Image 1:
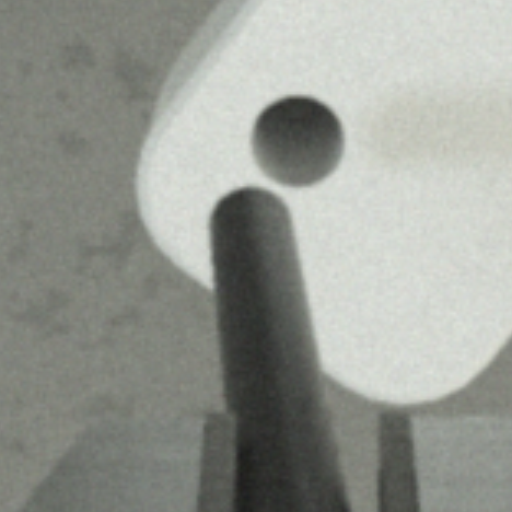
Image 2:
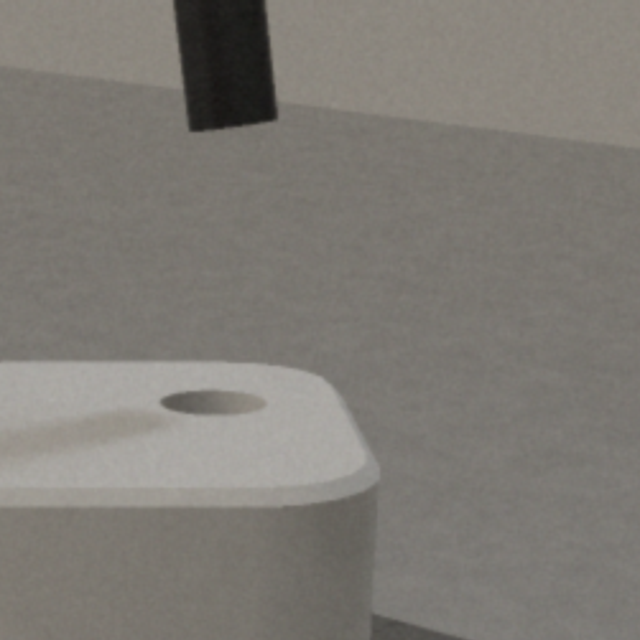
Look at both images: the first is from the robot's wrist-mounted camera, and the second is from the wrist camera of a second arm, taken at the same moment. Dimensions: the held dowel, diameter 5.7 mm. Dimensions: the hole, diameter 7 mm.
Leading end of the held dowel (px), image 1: (250,226)
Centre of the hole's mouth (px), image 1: (297,141)
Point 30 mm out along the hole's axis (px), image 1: (296,242)
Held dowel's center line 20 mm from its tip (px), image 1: (269,351)
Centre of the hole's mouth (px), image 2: (213,402)
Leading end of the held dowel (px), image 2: (233,126)
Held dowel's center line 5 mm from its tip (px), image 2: (224,43)
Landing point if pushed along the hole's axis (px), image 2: (227,389)
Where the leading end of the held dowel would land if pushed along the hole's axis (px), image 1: (255,170)
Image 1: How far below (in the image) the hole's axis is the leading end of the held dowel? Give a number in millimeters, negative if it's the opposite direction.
2.2
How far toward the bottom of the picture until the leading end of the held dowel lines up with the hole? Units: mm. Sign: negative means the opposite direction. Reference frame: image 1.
-2.2
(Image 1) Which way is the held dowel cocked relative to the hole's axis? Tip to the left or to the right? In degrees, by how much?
4° left
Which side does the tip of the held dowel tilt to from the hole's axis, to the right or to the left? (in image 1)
Left
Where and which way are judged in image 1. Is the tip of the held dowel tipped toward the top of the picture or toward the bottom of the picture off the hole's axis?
Up
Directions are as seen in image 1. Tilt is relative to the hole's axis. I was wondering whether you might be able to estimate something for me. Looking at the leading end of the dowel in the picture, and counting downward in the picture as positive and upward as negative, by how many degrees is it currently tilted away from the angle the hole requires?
-7°
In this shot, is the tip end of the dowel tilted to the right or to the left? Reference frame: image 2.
It's tilted to the right.
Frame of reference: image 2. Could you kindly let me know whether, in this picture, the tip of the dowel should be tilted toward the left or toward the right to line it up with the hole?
The tip should be tilted toward the left.
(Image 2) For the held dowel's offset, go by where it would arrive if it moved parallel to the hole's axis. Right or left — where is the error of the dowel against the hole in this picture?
Right
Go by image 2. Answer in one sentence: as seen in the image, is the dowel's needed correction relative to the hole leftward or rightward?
Its needed correction is leftward.
